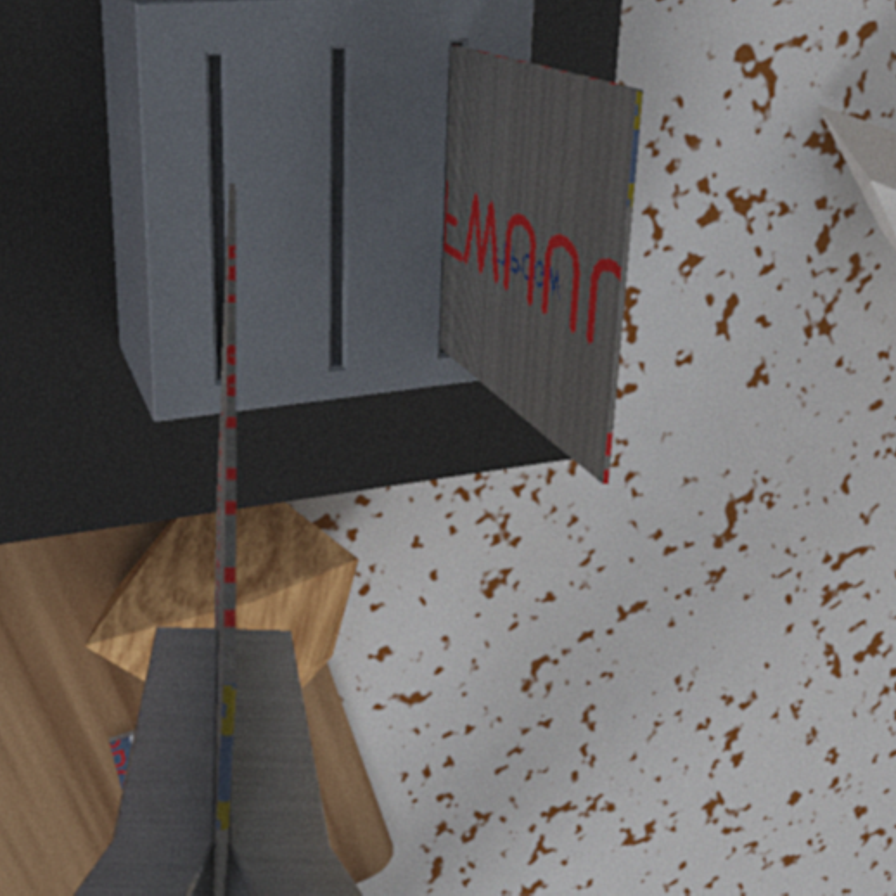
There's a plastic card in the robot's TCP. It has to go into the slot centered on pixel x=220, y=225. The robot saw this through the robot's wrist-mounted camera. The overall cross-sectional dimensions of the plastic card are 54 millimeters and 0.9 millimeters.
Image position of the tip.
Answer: (225, 353)

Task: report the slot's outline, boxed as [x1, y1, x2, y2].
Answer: [209, 57, 229, 379]

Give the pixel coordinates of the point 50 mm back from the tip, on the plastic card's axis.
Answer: (222, 600)

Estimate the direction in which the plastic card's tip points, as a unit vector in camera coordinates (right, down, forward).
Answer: [0.00, -0.46, 0.89]

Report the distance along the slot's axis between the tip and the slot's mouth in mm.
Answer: 24 mm

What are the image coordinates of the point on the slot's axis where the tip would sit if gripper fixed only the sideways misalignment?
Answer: (260, 267)

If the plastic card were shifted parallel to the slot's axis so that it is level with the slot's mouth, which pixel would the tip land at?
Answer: (190, 301)

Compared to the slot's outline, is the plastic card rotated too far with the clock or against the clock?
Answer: with

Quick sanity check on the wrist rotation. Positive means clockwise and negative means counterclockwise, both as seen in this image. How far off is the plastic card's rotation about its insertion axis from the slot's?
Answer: 2.0°

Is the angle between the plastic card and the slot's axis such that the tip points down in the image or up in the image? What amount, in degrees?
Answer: up, 10.3 degrees

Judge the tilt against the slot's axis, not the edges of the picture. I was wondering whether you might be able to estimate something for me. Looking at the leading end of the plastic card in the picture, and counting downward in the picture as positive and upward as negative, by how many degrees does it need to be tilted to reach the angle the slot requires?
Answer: +10.3°

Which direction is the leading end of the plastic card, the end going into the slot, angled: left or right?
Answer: right

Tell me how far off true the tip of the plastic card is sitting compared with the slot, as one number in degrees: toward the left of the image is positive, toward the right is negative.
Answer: -14.3°

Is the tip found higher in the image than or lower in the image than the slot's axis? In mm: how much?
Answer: lower, 13 mm

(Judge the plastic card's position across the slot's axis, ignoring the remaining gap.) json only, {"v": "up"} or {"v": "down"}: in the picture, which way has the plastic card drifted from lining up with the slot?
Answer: {"v": "down"}
